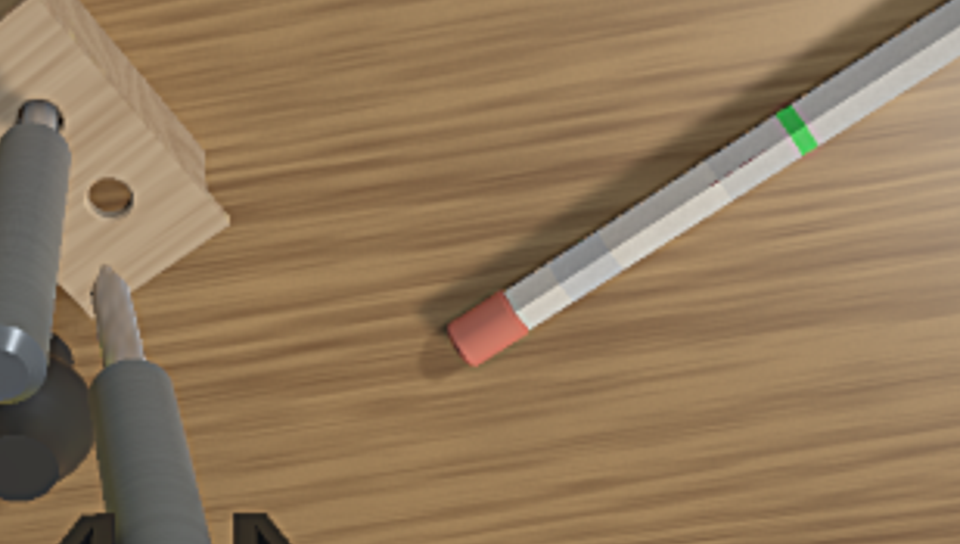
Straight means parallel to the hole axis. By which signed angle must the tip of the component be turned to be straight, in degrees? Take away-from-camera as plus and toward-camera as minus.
-3°

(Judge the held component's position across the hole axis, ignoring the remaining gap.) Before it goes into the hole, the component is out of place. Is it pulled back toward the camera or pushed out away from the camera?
Pushed out

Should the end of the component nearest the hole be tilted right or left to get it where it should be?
right
